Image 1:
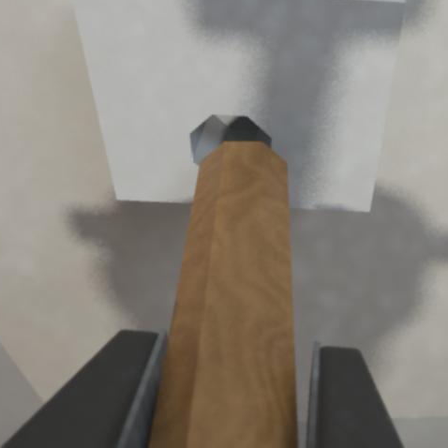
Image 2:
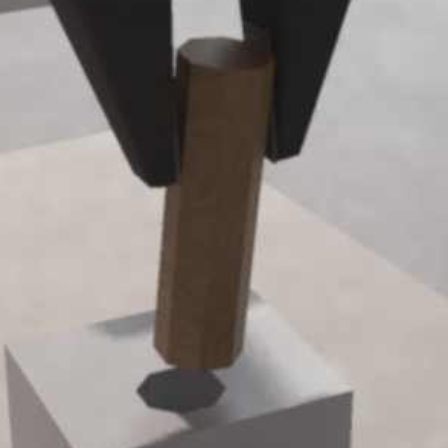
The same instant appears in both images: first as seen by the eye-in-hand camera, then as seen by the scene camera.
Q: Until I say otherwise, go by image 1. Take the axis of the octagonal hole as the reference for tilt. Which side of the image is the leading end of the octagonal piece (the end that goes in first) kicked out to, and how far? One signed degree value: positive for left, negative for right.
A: 5°

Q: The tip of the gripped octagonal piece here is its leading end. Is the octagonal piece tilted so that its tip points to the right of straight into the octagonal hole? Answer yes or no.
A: no

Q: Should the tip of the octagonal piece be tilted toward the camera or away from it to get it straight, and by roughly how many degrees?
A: Away from the camera, 2°

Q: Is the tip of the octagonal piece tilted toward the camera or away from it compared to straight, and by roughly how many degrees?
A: Toward the camera, 2°

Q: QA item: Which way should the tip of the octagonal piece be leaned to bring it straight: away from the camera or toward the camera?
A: The tip should be leaned 2° away from the camera.

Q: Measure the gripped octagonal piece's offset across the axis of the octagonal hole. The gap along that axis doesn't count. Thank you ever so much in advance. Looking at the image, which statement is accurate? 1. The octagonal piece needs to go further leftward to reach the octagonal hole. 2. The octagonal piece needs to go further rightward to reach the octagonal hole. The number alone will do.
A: 1

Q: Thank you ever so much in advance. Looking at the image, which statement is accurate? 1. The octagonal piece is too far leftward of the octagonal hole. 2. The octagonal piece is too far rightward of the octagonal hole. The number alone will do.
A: 2
